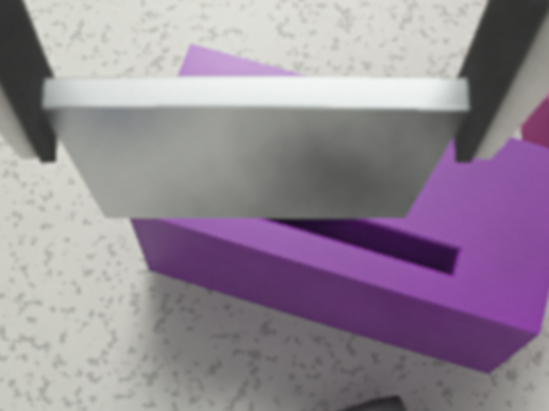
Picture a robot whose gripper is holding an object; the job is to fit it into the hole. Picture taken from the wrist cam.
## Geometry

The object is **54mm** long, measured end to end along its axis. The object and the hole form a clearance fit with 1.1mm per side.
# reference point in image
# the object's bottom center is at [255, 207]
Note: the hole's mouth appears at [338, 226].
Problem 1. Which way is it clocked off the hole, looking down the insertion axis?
Counterclockwise
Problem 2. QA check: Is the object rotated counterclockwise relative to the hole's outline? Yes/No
Yes
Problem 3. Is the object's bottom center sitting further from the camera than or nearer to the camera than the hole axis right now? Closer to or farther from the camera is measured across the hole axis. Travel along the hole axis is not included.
Nearer
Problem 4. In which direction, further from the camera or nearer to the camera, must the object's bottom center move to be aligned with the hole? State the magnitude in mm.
13.6 mm further
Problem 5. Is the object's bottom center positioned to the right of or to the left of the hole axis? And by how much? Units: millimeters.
16.3 mm left
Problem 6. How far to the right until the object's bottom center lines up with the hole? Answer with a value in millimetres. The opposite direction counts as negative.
16.3
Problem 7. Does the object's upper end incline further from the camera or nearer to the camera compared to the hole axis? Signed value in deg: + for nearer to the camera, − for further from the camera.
5
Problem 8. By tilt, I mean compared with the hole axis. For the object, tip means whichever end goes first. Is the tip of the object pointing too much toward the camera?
No
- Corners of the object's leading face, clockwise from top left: [106, 196], [404, 196], [405, 218], [105, 218]
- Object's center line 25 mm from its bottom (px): [255, 163]
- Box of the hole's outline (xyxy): [216, 178, 459, 275]
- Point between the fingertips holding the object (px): [255, 128]
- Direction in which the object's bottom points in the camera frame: [0.00, 0.25, 0.97]
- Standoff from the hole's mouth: 43.8 mm
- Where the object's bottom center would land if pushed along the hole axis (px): [255, 275]
